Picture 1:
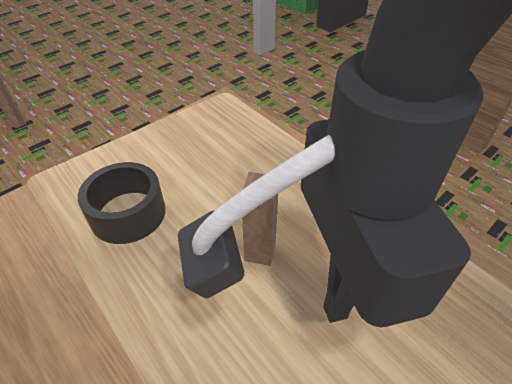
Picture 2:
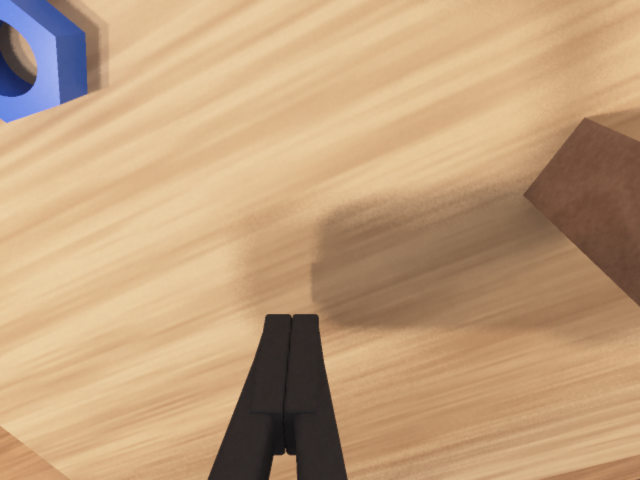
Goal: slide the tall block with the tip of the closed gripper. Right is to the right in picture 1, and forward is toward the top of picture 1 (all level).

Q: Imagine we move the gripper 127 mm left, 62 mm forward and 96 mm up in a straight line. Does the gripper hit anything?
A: No
